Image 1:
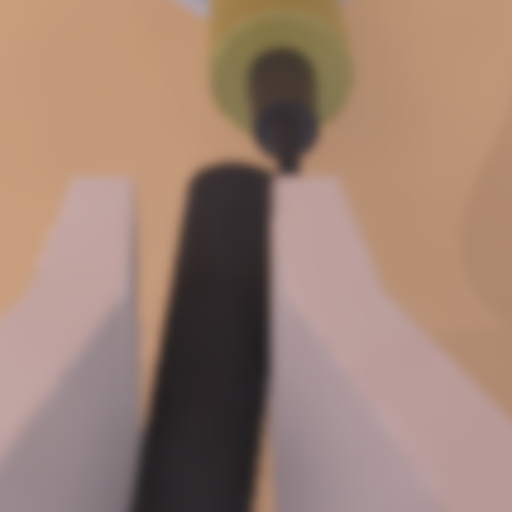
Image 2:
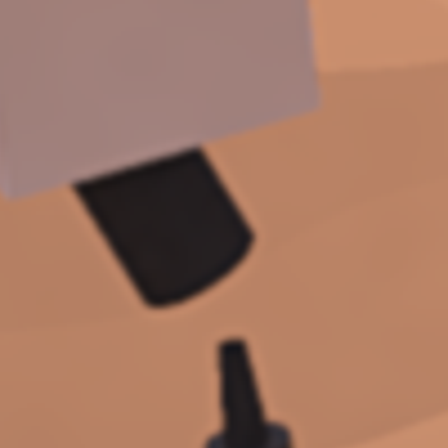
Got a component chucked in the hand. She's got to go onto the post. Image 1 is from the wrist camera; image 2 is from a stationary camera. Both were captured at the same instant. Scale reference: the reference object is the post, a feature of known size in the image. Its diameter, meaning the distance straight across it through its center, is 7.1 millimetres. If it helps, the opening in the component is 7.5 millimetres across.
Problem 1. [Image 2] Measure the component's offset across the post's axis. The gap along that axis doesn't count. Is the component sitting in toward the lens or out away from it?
out

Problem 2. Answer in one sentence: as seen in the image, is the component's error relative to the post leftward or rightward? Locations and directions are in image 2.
Its error is leftward.

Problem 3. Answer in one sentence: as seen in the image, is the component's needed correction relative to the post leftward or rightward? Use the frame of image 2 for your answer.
Its needed correction is rightward.

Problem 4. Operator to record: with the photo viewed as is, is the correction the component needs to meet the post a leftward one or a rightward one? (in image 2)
Rightward

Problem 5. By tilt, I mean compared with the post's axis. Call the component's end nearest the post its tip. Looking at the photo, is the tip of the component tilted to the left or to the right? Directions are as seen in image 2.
To the right.
